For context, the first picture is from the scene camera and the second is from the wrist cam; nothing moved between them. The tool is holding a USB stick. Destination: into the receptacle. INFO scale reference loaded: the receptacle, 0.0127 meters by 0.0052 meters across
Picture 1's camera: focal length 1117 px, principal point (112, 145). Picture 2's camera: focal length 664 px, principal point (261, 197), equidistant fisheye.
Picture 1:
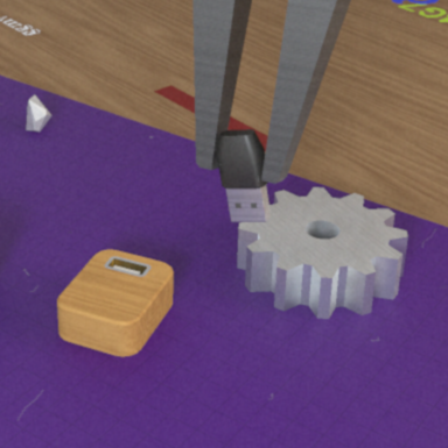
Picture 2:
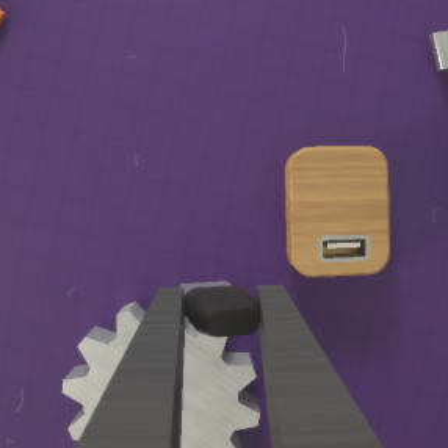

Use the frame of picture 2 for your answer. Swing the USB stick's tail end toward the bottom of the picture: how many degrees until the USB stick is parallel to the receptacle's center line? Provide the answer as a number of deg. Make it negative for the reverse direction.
-5
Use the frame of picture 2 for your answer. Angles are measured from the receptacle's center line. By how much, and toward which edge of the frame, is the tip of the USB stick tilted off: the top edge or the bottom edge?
5° toward the top edge
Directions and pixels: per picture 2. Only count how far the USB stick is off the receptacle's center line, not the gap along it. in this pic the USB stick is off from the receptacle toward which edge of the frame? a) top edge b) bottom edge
b
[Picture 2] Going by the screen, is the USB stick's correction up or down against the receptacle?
The correction is up on the screen.
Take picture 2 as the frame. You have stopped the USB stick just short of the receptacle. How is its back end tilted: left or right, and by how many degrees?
Right, 13°
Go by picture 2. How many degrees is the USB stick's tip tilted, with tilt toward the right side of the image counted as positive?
-13°
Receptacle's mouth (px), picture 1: (127, 266)
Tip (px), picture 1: (251, 219)
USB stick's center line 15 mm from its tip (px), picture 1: (244, 175)
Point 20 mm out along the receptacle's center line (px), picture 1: (127, 216)
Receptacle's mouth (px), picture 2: (344, 248)
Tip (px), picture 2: (203, 291)
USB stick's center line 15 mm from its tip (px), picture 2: (217, 305)
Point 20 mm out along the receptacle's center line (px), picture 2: (358, 254)
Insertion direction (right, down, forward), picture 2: [-0.07, 0.00, 1.00]
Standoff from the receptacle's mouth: 24.7 mm
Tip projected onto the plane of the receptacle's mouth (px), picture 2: (205, 278)
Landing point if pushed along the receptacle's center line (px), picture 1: (247, 283)
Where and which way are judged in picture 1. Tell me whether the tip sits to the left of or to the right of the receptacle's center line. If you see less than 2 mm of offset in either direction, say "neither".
Right
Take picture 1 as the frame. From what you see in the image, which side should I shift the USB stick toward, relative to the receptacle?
The left
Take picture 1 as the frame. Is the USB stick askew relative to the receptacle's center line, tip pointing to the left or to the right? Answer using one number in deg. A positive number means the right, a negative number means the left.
10
